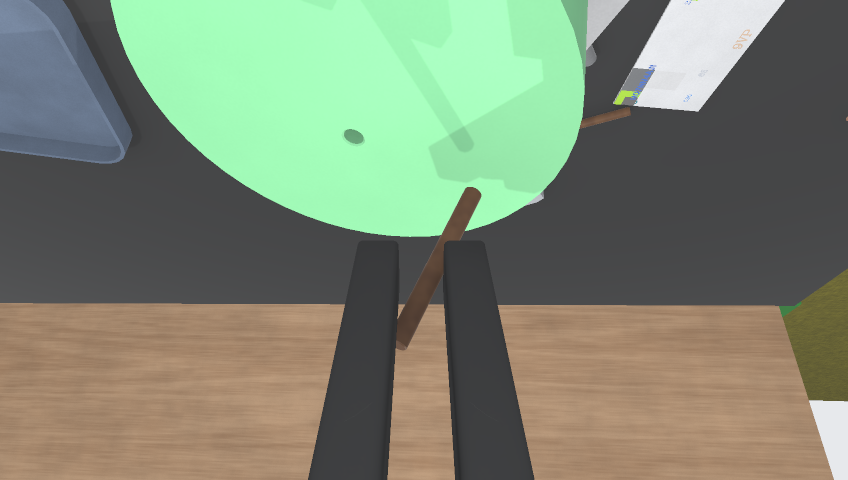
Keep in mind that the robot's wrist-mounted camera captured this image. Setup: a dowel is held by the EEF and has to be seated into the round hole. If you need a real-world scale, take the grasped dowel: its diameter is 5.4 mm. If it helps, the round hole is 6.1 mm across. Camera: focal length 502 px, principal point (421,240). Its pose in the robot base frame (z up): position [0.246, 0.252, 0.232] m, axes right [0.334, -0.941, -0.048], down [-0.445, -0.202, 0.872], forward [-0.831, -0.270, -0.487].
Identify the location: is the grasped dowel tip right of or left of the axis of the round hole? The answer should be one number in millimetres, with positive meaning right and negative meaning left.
39
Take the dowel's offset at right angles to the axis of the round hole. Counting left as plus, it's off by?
-39 mm
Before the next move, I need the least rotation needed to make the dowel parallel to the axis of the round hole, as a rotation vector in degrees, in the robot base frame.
[12, 5, -1]
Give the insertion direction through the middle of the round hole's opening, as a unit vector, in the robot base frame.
[-0.01, -0.16, -0.99]
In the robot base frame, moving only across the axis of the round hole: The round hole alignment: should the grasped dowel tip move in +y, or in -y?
+y
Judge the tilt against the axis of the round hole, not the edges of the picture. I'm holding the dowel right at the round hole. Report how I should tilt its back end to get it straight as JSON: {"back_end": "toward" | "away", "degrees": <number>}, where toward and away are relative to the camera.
{"back_end": "toward", "degrees": 3.1}
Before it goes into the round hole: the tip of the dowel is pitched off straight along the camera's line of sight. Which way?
Toward the lens
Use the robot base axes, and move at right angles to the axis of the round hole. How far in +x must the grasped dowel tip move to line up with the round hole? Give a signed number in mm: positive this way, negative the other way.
-6
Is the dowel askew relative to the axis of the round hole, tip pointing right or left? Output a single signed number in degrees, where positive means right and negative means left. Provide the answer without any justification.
12.8
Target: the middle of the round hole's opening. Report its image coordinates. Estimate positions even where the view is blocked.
(353,137)
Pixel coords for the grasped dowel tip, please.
(473,192)
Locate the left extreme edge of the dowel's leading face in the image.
(465,188)
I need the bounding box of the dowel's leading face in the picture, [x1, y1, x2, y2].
[464, 186, 481, 198]
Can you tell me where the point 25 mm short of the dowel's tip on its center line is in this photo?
(439,258)
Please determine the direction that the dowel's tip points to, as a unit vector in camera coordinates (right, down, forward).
[0.42, -0.77, 0.48]
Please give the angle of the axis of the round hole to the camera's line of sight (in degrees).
49.4
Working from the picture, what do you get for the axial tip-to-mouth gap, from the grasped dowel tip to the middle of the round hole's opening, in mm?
8
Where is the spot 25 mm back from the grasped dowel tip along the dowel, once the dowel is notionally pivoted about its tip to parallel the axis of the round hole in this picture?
(460,264)
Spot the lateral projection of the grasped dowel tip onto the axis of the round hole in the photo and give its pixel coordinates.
(345,157)
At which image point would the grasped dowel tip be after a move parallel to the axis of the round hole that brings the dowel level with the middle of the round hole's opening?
(477,172)
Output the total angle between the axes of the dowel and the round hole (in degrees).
13.2
